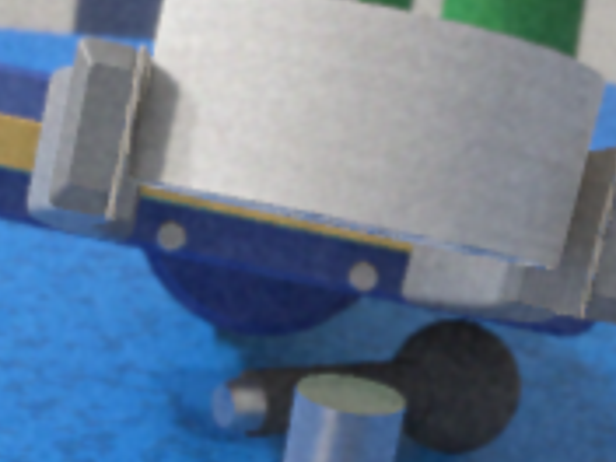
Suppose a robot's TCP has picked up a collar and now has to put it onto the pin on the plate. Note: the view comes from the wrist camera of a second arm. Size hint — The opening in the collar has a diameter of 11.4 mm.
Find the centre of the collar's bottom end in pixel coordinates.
(339, 225)
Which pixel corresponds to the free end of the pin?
(350, 394)
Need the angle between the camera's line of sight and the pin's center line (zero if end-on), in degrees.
71°
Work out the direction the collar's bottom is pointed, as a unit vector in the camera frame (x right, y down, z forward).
[-0.20, 0.96, 0.17]
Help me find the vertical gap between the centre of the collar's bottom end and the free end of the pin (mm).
13.7 mm
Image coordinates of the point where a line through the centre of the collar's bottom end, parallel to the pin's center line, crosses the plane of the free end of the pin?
(314, 364)
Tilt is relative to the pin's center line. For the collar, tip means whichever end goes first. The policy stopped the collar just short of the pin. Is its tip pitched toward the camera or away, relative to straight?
Its tip is pitched toward the camera.
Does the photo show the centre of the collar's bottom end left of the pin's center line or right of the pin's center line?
Left
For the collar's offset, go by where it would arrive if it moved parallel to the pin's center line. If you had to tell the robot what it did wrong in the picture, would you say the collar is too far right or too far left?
I'd say it's too far left.
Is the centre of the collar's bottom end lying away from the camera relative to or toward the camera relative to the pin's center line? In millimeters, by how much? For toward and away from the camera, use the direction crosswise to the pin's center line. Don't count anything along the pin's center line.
Away, 6.8 mm
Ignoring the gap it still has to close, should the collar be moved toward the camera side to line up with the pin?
Yes
